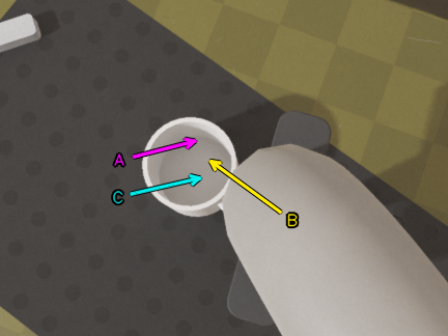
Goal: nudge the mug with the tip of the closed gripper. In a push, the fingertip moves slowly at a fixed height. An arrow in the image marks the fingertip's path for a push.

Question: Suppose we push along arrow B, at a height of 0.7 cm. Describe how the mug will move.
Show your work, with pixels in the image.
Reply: The push goes from (280, 211) to (211, 161).
In the image, it goes mostly left.
The center of mass is at (199, 175).
The push's line passes above the center of mass.
Pushing left, above the center of mass, turns it counterclockwise.
Answer: It slides, and turns counterclockwise by about 20° (seen from above).
